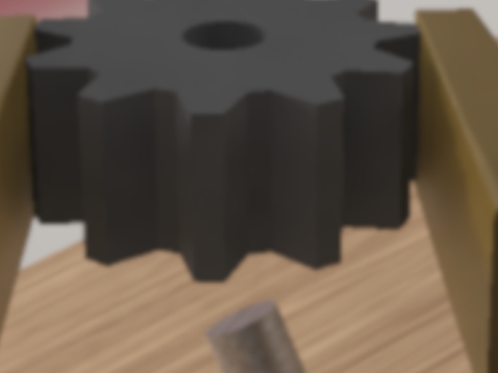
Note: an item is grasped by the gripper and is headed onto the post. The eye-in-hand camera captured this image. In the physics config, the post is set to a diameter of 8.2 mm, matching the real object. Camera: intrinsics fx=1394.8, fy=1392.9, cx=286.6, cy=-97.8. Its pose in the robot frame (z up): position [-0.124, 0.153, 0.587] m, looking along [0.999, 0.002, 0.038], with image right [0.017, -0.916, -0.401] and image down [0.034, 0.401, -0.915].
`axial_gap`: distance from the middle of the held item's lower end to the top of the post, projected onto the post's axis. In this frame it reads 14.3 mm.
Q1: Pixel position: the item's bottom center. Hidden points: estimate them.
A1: [226, 183]
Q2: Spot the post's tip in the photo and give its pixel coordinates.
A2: [240, 318]
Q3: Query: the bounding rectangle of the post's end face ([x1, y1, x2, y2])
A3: [205, 300, 276, 337]
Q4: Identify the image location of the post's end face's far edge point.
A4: [237, 310]
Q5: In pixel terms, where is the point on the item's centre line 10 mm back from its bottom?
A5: [224, 93]
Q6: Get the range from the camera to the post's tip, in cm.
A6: 15.4 cm
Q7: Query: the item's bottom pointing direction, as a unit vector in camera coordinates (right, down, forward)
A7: [0.00, 0.97, 0.25]
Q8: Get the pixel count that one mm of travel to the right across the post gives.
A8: 9.5
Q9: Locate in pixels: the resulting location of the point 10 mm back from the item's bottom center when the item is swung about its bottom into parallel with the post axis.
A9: [187, 94]
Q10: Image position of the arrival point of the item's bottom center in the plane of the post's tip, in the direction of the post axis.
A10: [281, 312]
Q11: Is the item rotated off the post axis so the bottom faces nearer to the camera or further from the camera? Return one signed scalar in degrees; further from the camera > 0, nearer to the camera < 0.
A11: 20.9
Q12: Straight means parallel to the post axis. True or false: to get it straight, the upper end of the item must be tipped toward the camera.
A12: False
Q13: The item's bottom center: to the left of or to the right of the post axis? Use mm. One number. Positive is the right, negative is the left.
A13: 4.1
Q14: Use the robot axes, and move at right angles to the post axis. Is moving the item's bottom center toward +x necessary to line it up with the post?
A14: yes
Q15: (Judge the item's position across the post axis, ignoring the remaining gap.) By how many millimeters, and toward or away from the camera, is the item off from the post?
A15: 5.9 mm toward the camera.
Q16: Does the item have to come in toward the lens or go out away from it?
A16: out
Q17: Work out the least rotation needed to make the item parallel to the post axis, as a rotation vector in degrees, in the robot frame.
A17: [-23, 17, 0]
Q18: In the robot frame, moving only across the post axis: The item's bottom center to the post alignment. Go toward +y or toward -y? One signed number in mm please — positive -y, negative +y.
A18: -4.9
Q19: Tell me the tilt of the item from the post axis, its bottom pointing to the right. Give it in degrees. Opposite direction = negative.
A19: -20.3
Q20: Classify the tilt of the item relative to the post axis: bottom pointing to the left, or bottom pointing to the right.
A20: left
